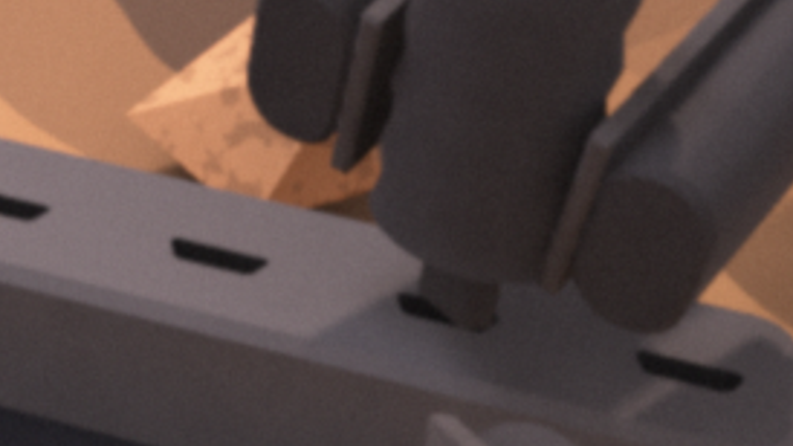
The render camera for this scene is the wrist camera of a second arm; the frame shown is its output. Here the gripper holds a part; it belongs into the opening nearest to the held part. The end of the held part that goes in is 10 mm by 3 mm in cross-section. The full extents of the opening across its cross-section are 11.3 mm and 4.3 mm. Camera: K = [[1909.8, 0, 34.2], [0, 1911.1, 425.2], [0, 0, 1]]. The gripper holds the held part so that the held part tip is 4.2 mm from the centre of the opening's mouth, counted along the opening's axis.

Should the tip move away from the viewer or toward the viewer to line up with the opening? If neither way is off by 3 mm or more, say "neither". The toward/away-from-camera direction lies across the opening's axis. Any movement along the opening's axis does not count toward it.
Away
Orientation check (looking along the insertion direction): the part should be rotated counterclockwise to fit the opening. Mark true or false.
True
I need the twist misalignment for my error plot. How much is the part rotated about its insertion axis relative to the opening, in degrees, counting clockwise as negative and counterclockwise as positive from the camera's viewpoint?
-41°
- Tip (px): (449, 306)
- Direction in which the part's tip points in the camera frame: [-0.06, 0.78, 0.63]
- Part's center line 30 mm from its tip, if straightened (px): (511, 46)
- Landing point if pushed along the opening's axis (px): (442, 339)
